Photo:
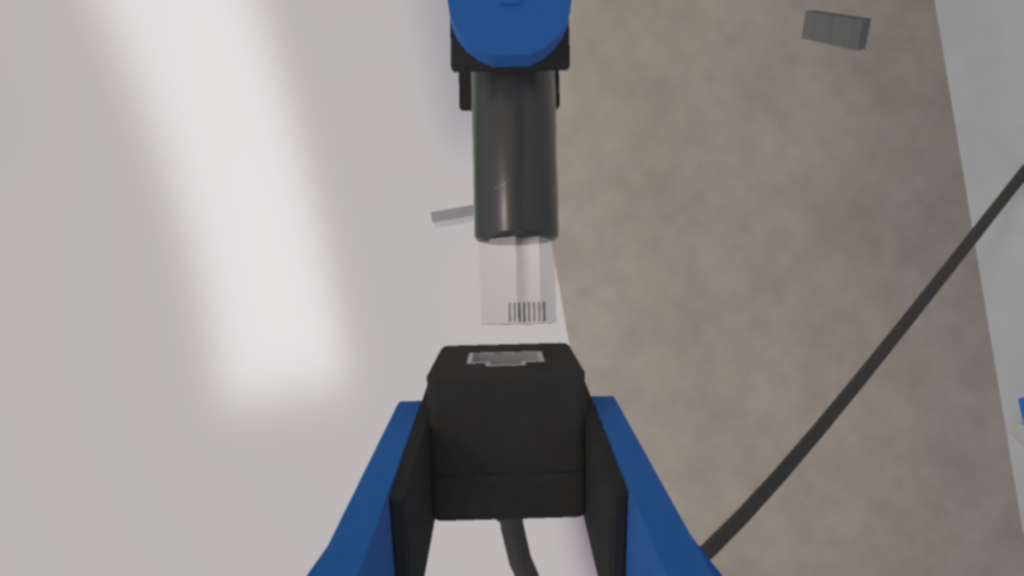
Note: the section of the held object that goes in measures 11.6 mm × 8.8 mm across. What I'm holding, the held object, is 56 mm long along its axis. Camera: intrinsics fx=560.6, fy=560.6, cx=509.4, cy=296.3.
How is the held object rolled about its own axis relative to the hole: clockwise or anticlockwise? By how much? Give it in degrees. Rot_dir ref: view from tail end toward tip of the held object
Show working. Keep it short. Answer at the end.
Across its tip, its midline runs from (490, 325) to (548, 323)
Matched to the hole, that would run from (486, 325) to (551, 323)
So it's rolled about 28° clockwise
Answer: 28° clockwise
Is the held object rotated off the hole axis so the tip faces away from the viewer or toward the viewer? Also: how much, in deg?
9° toward
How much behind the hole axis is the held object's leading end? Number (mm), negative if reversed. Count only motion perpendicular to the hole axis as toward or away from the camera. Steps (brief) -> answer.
Tip at (518, 324), hole at (505, 357)
Gap along the axis ≈ 5.9 mm
Pushed straight in, it lands at (519, 357)
Its miss has a component of 0.4 px toward the viewer
Scale that way ≈ 1.25 px/mm
Offset = 0.4 / 1.25 = 0.3 mm
Answer: -0.3
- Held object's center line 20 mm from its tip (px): (516, 212)
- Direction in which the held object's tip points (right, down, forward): [0.02, 1.00, -0.05]
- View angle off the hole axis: 77°
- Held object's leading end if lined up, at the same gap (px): (504, 324)
